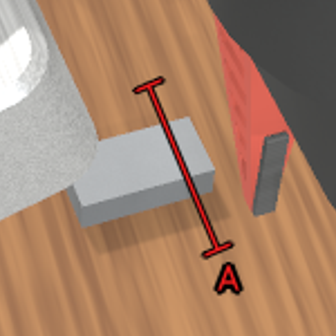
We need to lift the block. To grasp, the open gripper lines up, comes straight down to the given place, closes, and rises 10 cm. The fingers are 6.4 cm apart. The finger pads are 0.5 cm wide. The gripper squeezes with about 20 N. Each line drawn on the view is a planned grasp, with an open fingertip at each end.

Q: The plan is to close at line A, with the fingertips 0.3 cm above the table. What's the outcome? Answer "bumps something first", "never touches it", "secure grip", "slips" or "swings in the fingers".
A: secure grip
